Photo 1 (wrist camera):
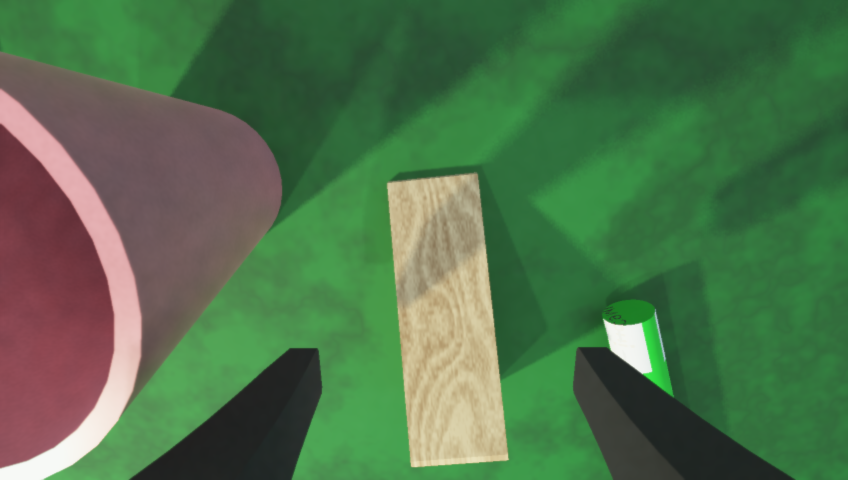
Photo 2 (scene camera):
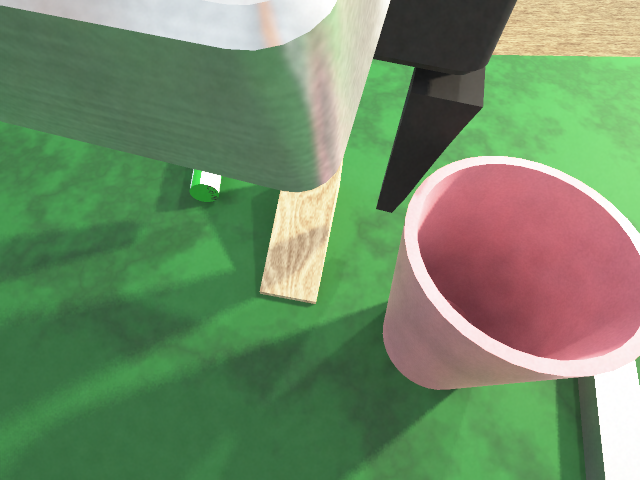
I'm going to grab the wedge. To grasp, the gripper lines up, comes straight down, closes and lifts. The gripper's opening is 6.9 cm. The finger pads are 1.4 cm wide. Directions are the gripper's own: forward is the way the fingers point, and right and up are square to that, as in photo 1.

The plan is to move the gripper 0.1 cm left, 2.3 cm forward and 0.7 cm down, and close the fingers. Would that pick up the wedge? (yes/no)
yes

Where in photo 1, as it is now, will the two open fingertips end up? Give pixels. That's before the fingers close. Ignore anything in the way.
(337, 347) and (548, 346)

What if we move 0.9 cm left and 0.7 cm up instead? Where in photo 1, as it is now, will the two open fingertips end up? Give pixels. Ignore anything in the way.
(283, 344) and (541, 343)

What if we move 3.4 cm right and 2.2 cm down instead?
(445, 436) and (688, 436)
